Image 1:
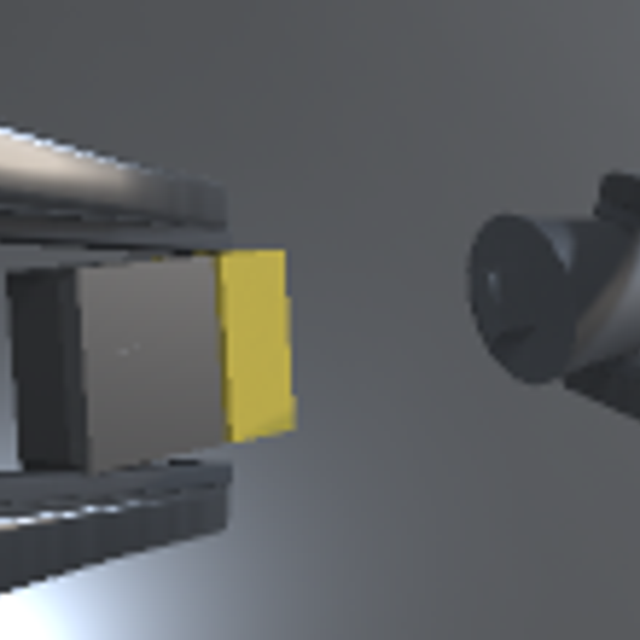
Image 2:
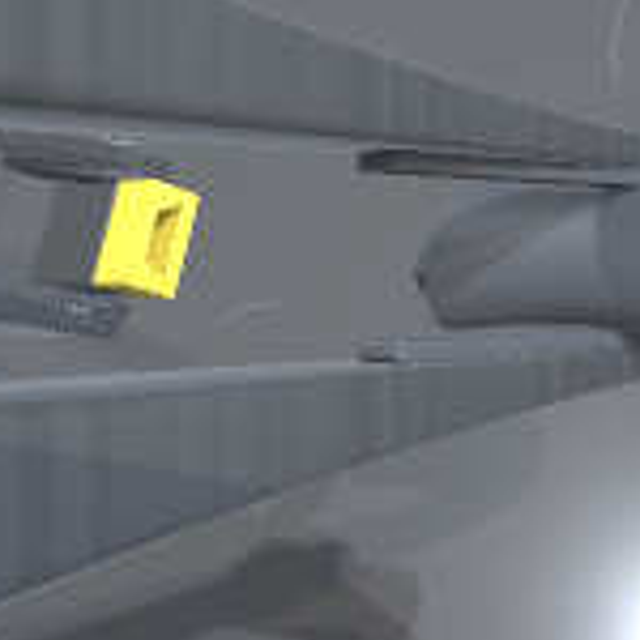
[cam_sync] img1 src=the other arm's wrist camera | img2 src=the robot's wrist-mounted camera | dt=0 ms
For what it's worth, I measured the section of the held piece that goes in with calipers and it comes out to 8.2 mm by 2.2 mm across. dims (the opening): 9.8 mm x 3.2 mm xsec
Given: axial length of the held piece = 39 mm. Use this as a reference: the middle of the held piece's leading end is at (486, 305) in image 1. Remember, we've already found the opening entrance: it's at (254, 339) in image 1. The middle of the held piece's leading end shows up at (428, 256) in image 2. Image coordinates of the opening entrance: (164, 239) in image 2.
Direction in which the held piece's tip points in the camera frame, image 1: [-0.59, 0.10, -0.80]
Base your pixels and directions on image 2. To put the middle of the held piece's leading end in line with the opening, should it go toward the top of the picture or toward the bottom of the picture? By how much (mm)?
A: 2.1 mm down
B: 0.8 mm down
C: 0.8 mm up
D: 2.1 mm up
D
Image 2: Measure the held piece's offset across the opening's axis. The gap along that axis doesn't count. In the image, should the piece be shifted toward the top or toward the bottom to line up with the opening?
Toward the top
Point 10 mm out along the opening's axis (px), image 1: (328, 328)
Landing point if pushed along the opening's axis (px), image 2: (195, 255)
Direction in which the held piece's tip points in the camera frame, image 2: [-0.80, -0.02, 0.60]
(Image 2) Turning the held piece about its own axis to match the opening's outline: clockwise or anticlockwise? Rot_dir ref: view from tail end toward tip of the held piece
Anticlockwise
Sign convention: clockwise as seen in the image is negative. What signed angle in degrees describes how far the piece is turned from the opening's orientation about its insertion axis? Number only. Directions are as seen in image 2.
-14.8
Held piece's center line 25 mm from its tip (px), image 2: (601, 256)
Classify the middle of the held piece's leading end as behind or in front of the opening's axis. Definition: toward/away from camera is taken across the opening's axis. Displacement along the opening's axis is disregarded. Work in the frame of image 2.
Behind
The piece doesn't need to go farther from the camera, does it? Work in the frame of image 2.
No, it doesn't.
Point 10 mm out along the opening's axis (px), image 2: (212, 239)
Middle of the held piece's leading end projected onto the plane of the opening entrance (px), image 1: (205, 348)
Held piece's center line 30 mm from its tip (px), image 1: (627, 283)
